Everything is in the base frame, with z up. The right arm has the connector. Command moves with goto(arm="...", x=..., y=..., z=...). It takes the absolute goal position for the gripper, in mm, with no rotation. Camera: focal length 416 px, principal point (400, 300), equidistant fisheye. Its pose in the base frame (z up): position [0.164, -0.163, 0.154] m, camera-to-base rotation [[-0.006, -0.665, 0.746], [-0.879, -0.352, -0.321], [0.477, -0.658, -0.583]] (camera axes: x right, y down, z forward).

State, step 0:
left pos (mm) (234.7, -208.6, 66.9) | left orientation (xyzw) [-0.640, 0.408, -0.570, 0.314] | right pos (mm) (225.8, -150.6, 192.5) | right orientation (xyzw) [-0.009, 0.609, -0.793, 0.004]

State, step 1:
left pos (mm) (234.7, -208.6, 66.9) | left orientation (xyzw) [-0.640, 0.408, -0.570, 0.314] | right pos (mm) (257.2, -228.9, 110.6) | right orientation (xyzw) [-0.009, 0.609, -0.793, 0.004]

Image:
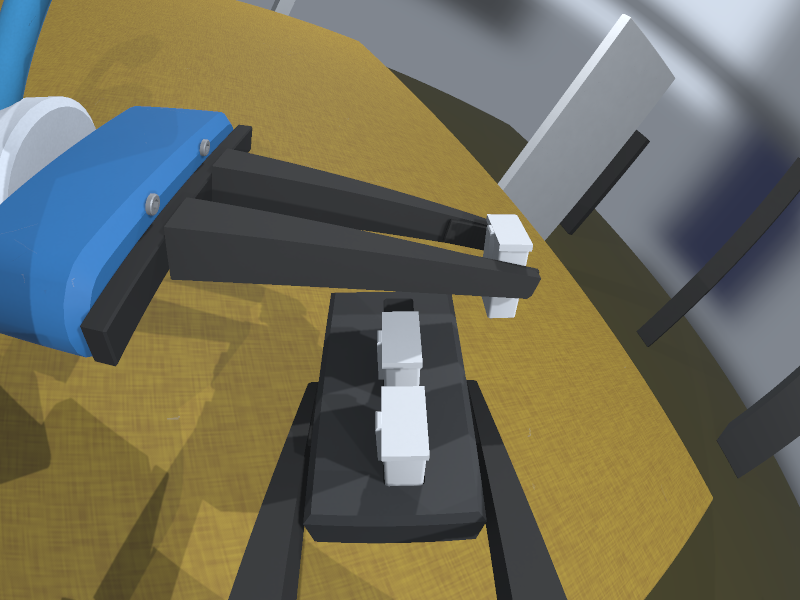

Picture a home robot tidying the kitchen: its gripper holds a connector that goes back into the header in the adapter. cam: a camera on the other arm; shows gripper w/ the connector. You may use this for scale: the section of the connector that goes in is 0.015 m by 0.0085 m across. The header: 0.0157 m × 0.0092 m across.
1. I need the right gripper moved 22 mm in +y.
goto(arm="right", x=257.2, y=-206.9, z=110.6)
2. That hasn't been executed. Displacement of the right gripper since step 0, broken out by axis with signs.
(31.4, -78.3, -81.9)
